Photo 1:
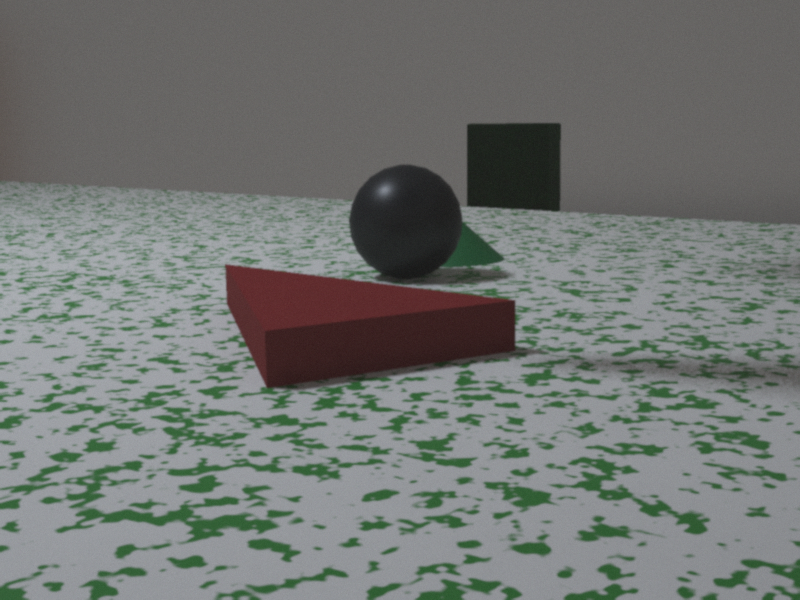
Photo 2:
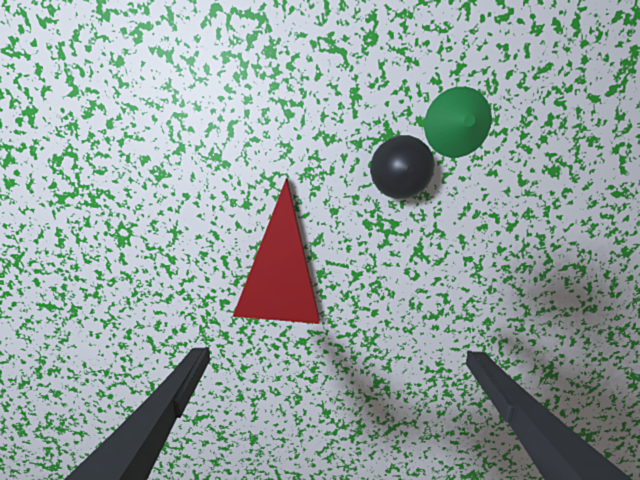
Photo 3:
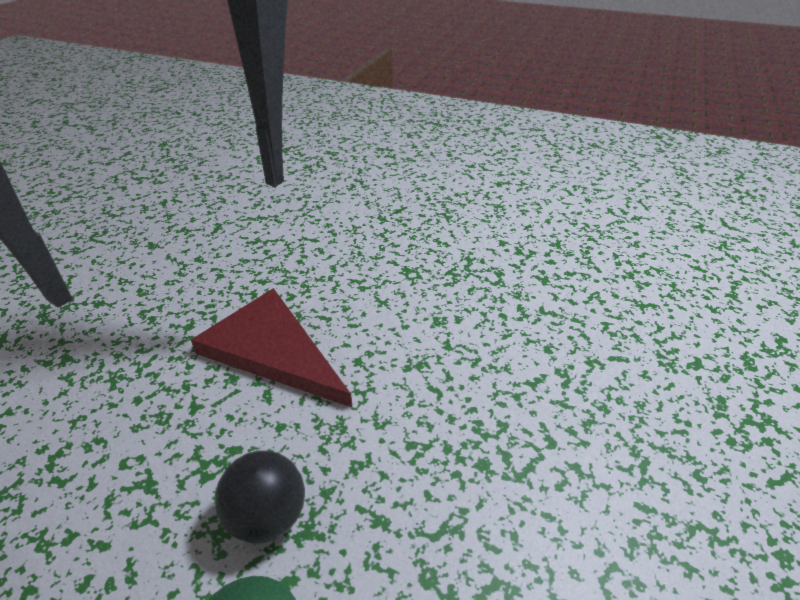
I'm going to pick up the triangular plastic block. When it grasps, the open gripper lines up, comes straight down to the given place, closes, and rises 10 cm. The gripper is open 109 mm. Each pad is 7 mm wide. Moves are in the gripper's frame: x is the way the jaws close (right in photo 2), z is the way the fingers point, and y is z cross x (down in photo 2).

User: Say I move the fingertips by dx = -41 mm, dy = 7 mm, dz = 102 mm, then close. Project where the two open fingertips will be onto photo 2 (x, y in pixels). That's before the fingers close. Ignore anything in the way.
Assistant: (200, 276) and (348, 278)

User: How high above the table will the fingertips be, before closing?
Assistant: 7 mm

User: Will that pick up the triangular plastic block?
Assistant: Yes

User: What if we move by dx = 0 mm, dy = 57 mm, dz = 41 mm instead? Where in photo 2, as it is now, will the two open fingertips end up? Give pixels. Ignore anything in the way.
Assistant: (239, 395) and (422, 397)

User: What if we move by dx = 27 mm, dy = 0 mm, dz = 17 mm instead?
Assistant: (279, 332) and (507, 336)
